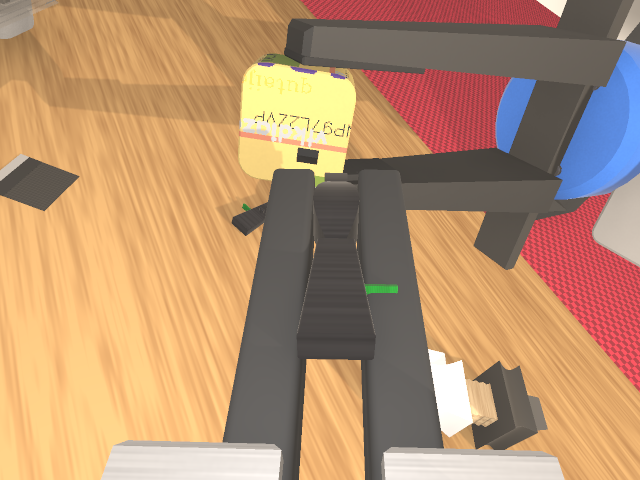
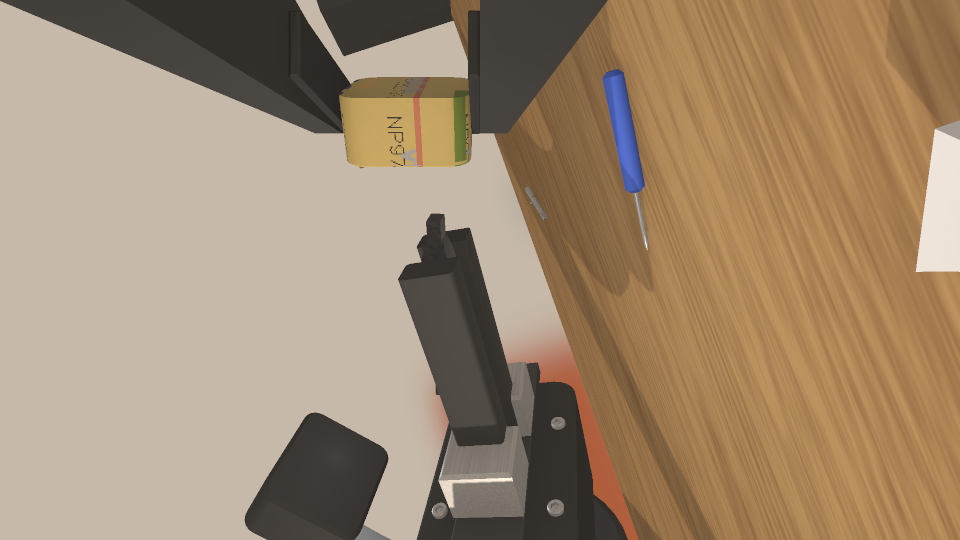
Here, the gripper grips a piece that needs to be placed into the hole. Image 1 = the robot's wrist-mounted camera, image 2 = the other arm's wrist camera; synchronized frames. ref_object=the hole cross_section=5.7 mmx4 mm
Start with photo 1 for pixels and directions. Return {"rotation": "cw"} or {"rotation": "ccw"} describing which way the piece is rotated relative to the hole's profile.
{"rotation": "ccw"}
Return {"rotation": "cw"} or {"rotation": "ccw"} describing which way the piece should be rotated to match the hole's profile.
{"rotation": "cw"}
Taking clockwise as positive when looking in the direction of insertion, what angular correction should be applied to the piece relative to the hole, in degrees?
9°
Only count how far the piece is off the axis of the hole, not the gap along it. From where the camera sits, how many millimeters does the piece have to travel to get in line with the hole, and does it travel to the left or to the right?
7.7 mm, to the left
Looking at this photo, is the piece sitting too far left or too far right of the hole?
It's sitting too far right.
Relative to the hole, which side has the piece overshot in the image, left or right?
Right
